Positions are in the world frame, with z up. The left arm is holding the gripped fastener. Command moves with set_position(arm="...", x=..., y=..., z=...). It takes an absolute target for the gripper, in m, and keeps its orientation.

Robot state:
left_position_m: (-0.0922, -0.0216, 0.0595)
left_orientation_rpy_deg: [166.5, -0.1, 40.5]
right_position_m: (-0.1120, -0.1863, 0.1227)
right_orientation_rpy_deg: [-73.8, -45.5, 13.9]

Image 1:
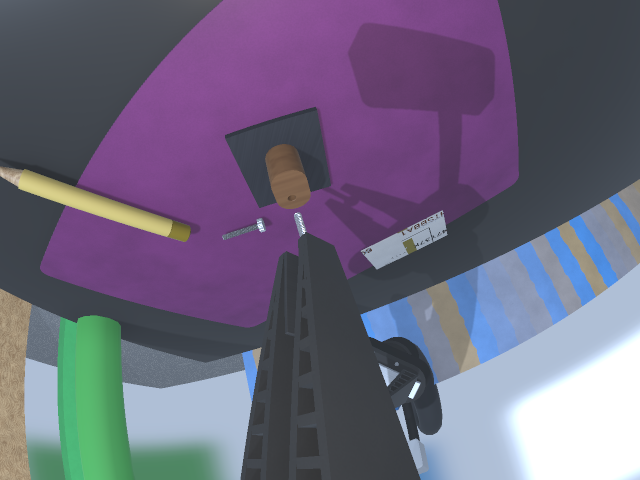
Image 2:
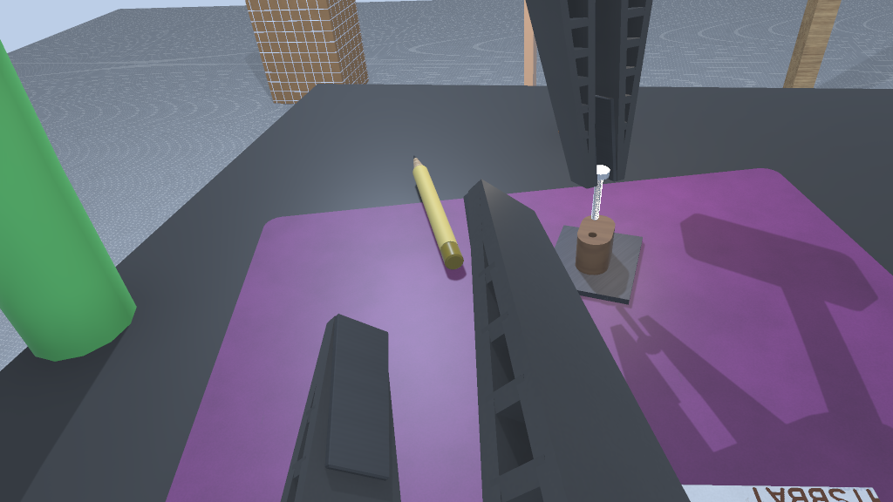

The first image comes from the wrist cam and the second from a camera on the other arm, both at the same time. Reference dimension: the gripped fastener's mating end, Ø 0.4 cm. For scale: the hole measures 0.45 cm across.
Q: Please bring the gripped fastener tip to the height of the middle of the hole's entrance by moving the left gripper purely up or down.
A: set_position(arm="left", x=-0.0922, y=-0.0216, z=0.0480)
